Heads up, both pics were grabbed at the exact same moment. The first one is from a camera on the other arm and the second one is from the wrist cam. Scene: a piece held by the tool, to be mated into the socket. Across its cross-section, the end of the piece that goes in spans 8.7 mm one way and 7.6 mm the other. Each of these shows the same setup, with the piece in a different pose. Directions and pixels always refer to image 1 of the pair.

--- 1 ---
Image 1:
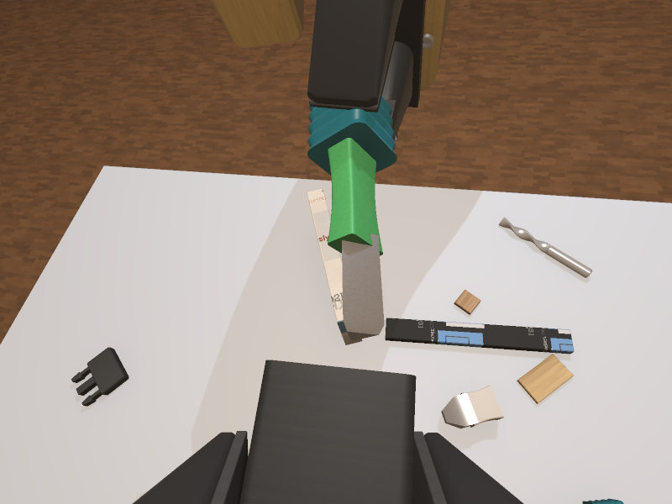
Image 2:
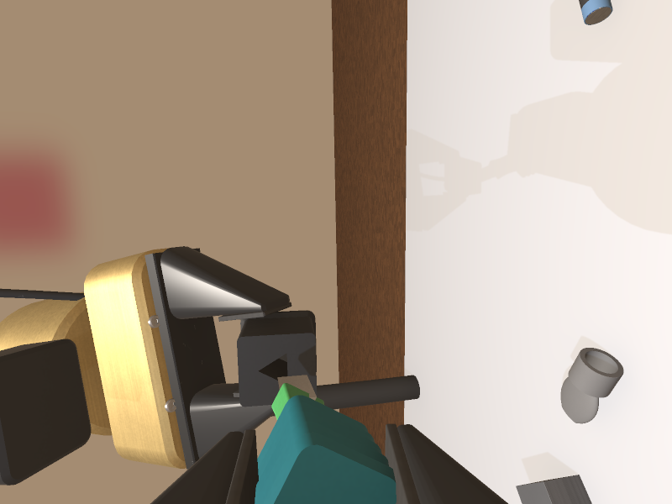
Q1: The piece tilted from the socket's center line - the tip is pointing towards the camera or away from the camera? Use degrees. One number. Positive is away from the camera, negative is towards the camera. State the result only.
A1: -5

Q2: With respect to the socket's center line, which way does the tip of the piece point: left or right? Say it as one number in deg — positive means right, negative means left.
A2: 7
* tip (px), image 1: (359, 336)
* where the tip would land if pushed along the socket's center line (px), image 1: (354, 379)

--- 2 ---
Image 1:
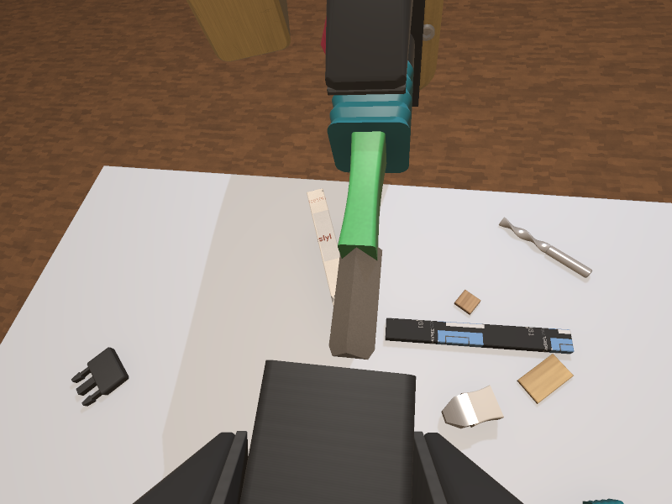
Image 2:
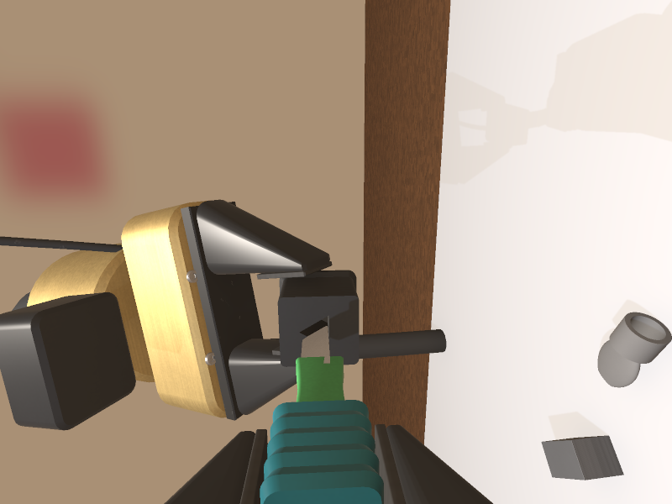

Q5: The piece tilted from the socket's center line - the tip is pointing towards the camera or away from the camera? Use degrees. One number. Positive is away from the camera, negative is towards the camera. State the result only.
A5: 0

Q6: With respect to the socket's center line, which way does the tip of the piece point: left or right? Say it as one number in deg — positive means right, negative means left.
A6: 0
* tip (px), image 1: (348, 356)
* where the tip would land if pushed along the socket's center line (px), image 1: (346, 376)

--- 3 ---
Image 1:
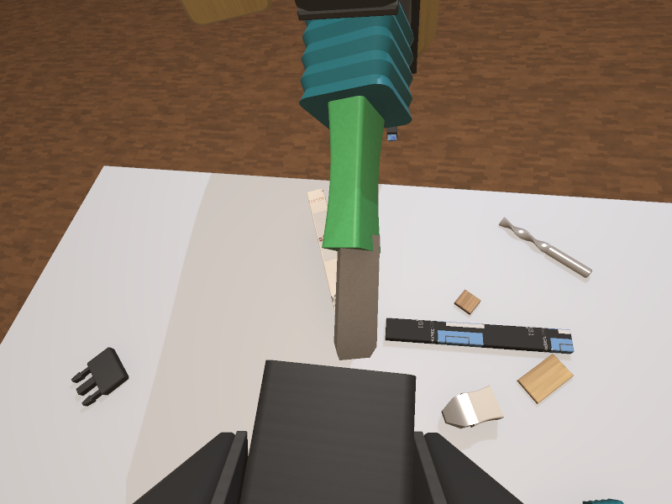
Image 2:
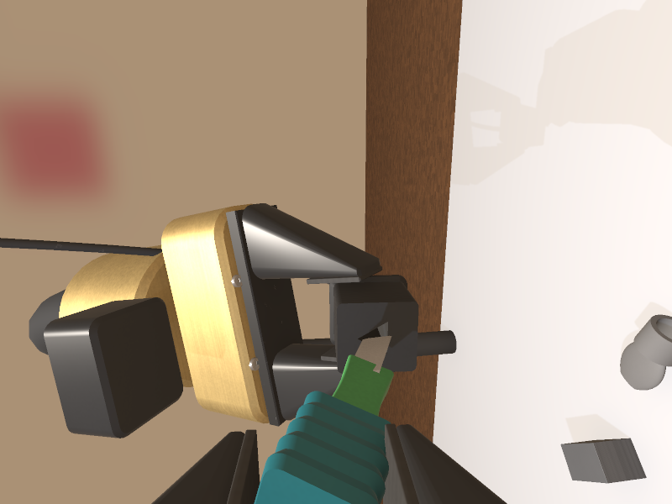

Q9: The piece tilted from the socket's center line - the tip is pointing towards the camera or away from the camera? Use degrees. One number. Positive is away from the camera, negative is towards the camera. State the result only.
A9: 18

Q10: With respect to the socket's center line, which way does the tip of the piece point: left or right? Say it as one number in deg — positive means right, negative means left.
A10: 4
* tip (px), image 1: (348, 357)
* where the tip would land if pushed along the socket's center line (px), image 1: (346, 376)
